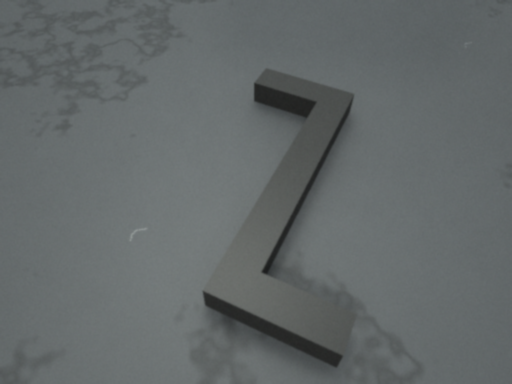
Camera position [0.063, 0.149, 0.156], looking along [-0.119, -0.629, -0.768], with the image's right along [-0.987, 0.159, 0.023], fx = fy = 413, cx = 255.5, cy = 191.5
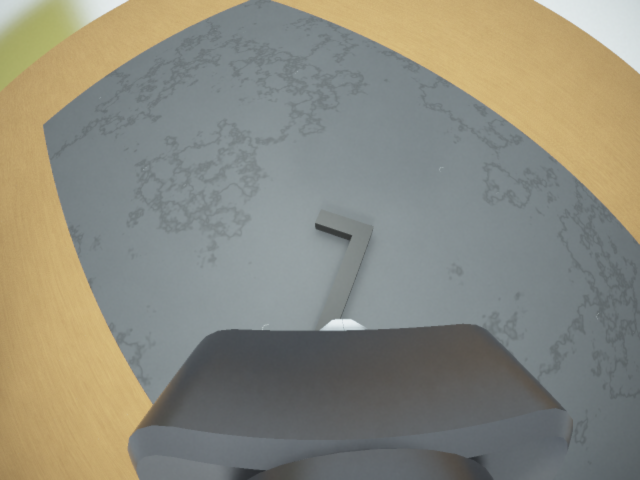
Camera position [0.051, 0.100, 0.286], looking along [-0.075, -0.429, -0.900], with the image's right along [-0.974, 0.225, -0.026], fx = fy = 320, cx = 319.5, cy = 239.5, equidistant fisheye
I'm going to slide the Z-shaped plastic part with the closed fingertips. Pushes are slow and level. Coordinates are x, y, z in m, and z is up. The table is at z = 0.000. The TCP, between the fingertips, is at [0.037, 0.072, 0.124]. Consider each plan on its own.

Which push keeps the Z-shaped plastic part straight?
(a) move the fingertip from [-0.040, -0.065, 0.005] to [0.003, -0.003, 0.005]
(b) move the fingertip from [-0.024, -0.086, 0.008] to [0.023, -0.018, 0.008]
(a)

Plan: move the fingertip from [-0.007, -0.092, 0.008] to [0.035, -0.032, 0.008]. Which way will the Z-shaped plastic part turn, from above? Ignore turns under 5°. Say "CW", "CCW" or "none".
CCW

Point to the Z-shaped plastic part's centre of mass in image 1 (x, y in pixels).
[292, 181]
